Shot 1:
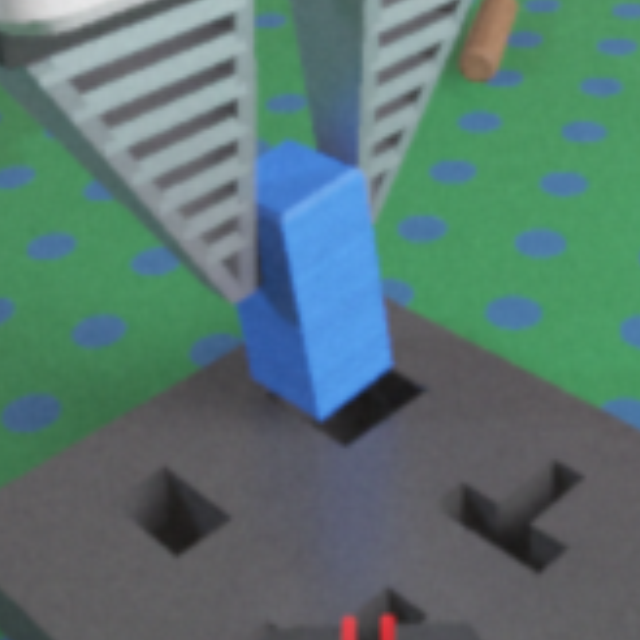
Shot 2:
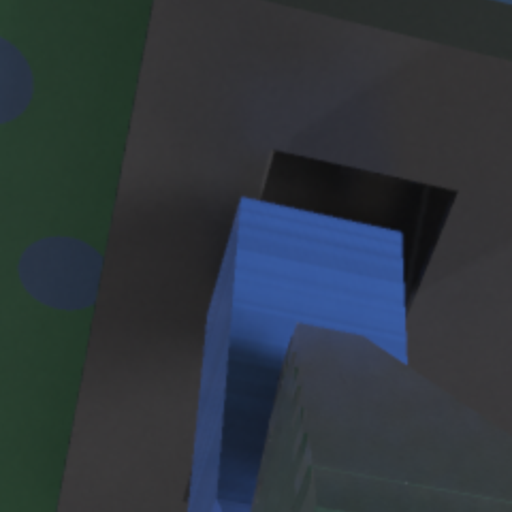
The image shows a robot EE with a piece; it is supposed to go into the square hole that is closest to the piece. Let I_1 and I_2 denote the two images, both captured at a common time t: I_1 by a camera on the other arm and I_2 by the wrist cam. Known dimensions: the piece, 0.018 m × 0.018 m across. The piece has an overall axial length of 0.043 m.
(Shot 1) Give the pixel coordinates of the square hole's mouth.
[346, 392]
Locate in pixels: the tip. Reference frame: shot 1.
[322, 375]
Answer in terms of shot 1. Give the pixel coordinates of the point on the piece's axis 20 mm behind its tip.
[306, 288]
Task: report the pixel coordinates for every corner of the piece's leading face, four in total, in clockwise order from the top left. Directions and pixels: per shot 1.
[261, 381], [324, 335], [384, 369], [321, 418]
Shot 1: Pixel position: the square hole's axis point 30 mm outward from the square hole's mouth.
[335, 253]
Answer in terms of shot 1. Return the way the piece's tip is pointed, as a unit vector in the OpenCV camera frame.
[0.14, 0.83, 0.54]
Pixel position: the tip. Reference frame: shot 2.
[301, 269]
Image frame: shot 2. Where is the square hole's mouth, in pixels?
[339, 248]
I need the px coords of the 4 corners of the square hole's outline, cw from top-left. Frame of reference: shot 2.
[274, 153], [453, 193], [396, 332], [232, 299]
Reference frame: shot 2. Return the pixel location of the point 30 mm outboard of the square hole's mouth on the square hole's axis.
[348, 427]
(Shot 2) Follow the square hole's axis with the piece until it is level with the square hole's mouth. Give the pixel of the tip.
[300, 253]
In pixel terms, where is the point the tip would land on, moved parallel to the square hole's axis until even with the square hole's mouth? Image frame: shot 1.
[323, 388]
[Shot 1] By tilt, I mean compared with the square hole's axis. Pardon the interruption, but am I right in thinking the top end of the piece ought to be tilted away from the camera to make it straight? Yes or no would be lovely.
Yes
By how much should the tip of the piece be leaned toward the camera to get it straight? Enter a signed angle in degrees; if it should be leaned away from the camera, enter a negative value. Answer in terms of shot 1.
3°
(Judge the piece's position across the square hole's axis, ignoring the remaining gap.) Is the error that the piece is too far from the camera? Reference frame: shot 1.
Yes
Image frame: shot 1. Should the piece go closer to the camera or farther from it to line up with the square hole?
Closer
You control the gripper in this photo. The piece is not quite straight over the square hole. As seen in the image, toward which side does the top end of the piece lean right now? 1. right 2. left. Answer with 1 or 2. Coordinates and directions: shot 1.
2
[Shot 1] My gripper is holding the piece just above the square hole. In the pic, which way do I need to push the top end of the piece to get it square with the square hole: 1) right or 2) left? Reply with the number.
1
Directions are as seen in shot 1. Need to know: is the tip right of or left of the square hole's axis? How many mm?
4 mm left
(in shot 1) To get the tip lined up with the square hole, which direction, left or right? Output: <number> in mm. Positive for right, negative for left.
4
